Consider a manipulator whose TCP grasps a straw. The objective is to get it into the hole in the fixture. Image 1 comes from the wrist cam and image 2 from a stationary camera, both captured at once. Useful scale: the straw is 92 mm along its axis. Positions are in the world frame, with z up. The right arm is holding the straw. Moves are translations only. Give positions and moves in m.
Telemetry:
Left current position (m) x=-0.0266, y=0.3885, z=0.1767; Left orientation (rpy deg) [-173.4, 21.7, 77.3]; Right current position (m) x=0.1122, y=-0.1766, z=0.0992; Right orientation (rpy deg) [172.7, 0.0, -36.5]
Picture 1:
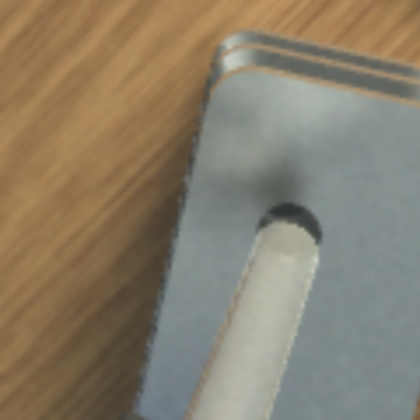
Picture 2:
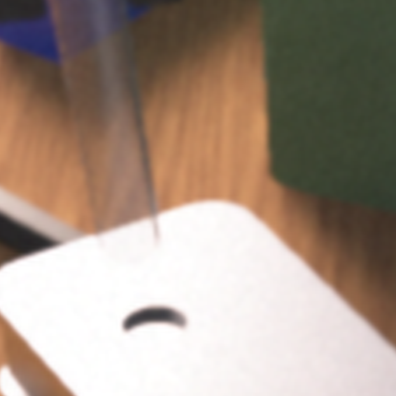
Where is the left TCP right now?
x=-0.0266, y=0.3885, z=0.1767
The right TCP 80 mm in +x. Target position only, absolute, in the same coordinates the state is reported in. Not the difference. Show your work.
Now at x=0.1122, y=-0.1766, z=0.0992
Move by x=0.0800, y=0.0000, z=0.0000
x: 0.1122 + 0.0800 = 0.1922
y: -0.1766 + 0.0000 = -0.1766
z: 0.0992 + 0.0000 = 0.0992
=> x=0.1922, y=-0.1766, z=0.0992
